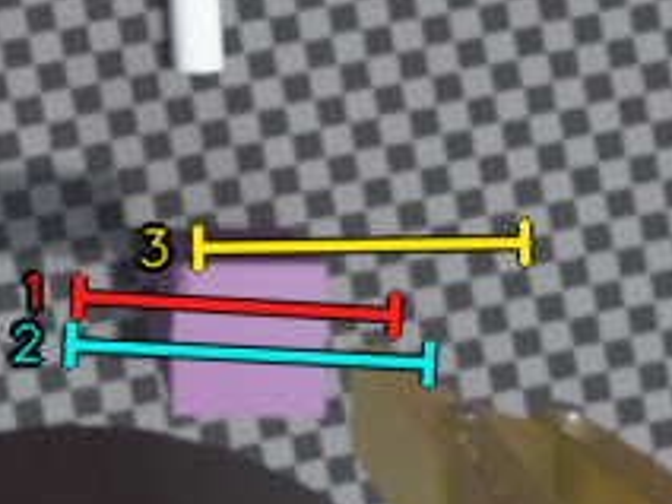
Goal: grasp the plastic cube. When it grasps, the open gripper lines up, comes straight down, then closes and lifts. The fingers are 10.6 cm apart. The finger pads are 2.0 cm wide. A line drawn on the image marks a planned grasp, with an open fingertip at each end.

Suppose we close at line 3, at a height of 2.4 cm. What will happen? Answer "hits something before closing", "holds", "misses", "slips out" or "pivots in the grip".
hits something before closing
